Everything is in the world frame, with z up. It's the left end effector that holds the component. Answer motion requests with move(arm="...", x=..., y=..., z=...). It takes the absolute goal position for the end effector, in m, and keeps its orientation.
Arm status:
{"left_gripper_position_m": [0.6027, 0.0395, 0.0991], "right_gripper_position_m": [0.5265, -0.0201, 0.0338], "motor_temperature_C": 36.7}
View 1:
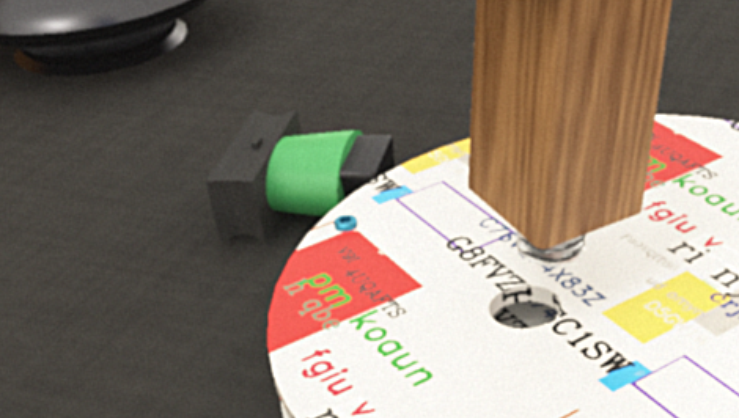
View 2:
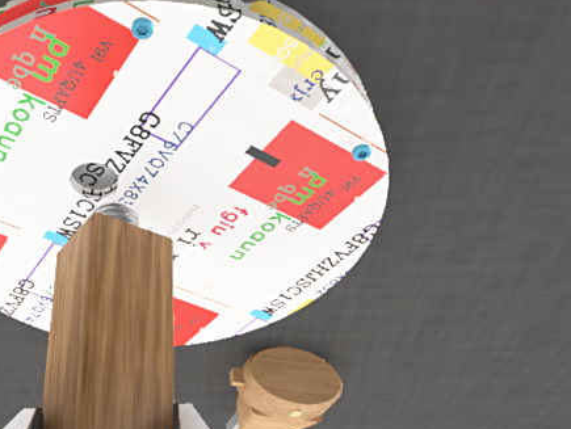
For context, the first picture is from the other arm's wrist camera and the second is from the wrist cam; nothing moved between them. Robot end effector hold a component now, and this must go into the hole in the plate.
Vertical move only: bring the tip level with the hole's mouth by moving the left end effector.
move(arm="left", x=0.6027, y=0.0395, z=0.0868)
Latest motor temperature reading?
36.7 C
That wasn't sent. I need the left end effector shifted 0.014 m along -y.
move(arm="left", x=0.6027, y=0.0255, z=0.0991)
